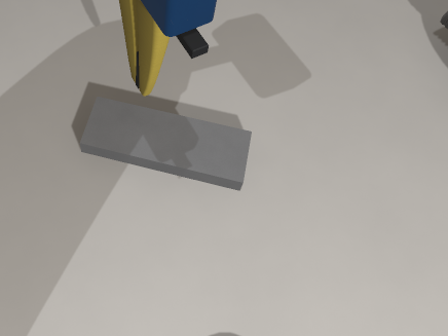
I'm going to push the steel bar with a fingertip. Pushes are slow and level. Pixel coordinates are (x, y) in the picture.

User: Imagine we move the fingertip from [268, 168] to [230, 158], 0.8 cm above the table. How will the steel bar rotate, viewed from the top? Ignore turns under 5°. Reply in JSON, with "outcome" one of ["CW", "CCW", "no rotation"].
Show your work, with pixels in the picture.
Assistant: In the picture, it goes mostly left.
The center of mass is at [165, 141].
The push's line passes through the center of mass.
Pushing left, through the center of mass, slides it with almost no turn.
Answer: {"outcome": "no rotation"}
